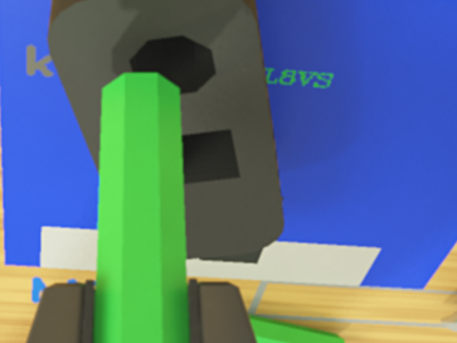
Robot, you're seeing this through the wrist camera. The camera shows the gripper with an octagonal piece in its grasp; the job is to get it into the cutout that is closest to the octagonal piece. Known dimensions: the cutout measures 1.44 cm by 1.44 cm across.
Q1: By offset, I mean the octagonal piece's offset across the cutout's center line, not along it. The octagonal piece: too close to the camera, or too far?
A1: Too far
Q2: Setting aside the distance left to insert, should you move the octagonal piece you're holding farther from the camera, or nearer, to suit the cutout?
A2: Nearer
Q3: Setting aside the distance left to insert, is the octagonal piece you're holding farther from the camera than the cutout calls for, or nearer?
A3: Farther
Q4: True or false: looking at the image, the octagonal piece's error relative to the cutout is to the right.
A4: False
